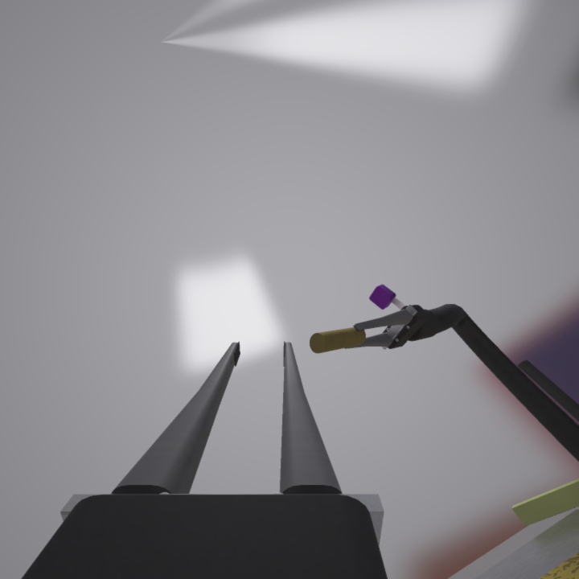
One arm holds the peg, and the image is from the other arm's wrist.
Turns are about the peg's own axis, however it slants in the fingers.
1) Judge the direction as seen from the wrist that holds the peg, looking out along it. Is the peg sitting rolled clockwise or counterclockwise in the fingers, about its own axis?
counterclockwise
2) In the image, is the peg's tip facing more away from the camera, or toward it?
toward
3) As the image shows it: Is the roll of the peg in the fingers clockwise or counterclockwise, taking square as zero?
clockwise
